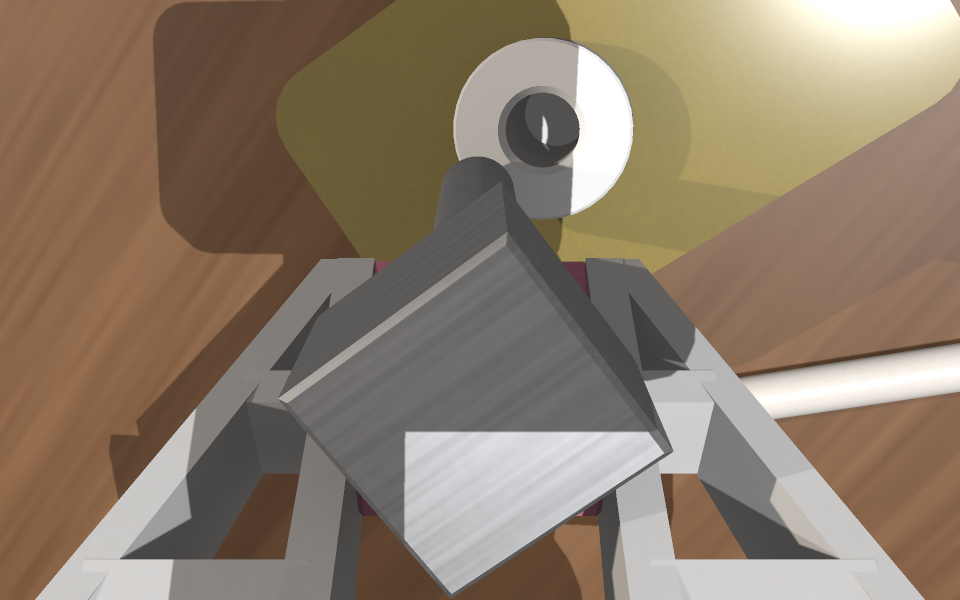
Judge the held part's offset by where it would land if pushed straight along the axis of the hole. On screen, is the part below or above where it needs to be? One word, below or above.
below
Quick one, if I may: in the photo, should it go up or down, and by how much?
Up, 8.2 mm
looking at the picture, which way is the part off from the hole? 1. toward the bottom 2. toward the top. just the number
1
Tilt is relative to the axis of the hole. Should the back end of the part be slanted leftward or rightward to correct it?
It should be slanted leftward.
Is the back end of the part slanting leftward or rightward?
It slants rightward.
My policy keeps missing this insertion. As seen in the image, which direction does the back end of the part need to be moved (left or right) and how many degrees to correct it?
Left, 8 degrees
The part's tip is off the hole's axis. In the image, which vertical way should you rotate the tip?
Down
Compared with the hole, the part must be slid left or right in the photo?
Right
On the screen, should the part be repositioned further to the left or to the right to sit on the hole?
It should be repositioned further to the right.
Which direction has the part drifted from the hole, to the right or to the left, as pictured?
It has drifted to the left.
